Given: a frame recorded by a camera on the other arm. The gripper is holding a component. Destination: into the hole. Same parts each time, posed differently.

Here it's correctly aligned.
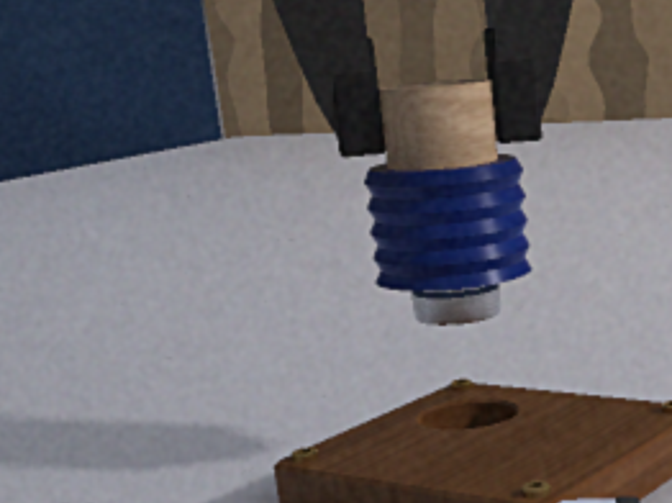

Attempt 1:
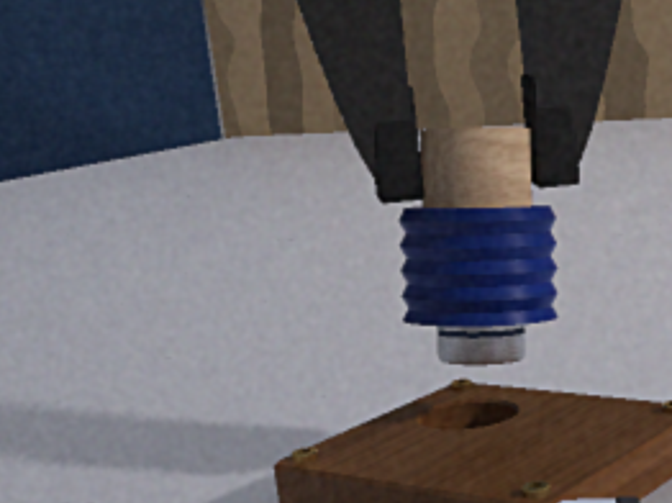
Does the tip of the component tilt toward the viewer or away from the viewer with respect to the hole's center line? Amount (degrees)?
Toward, 6 degrees

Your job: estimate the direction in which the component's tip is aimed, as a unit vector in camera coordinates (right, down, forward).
[0.01, 0.98, 0.19]

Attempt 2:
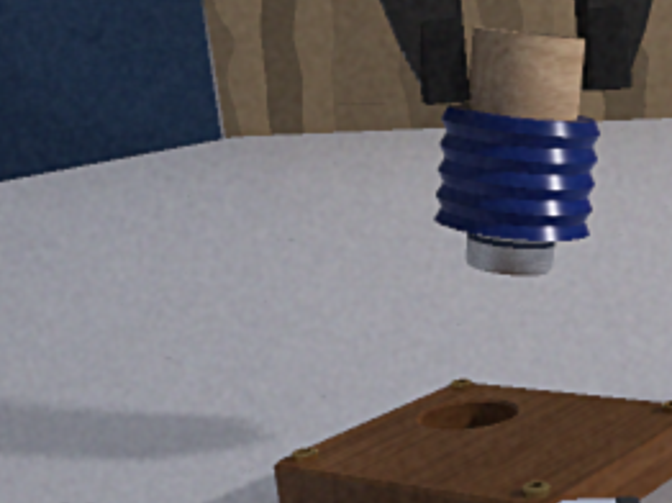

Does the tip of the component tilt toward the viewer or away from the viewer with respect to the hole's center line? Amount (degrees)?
Away, 1 degree

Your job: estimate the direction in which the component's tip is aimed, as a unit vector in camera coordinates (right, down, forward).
[-0.11, 0.95, 0.30]

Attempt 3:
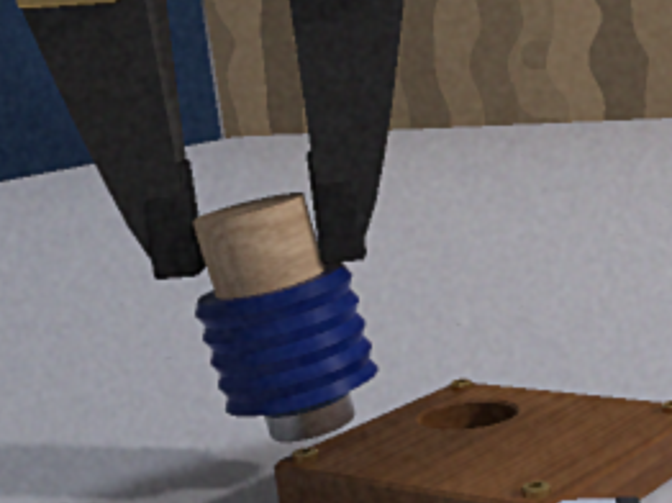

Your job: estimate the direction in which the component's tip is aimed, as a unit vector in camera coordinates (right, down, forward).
[0.21, 0.93, 0.31]

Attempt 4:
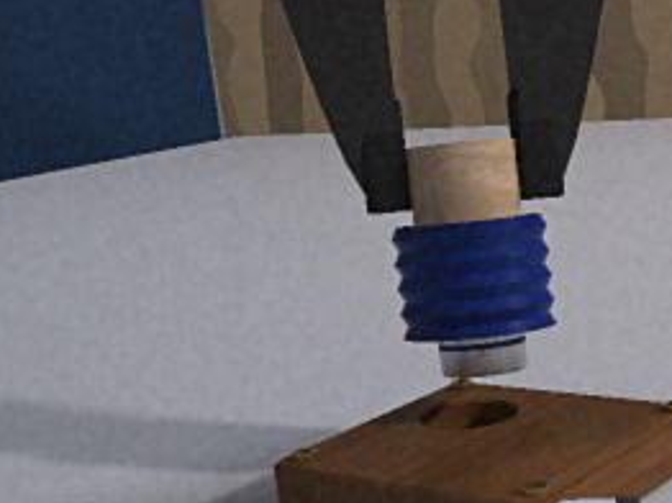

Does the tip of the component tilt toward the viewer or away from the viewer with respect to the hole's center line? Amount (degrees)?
Toward, 7 degrees

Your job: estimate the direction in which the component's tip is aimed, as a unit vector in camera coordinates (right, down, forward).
[0.10, 0.98, 0.18]

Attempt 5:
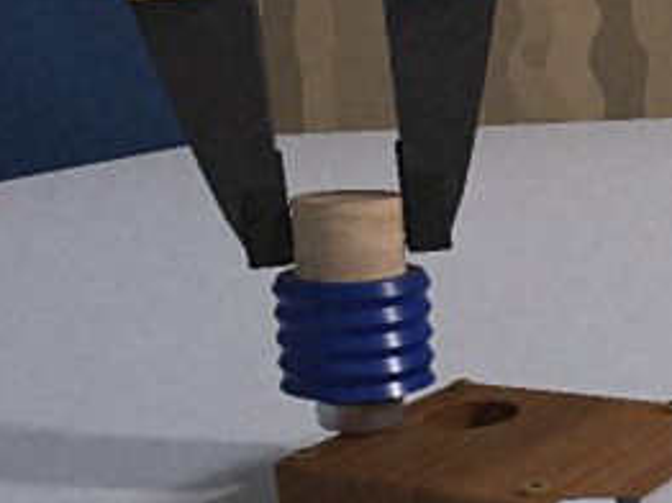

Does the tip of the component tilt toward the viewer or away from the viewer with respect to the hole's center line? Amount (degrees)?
0 degrees

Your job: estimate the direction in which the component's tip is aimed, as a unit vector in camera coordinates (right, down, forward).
[0.01, 0.96, 0.28]
